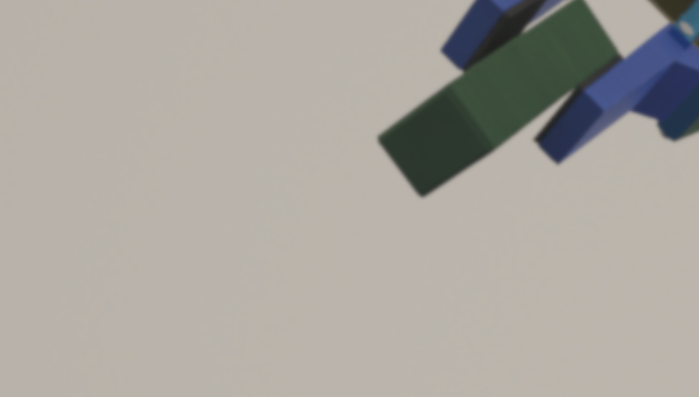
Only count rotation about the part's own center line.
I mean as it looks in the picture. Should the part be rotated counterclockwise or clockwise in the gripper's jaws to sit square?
counterclockwise
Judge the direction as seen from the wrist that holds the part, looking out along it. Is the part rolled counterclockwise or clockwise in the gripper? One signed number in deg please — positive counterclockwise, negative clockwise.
13
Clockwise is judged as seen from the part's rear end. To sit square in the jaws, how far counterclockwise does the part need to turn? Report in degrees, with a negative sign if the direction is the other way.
-13
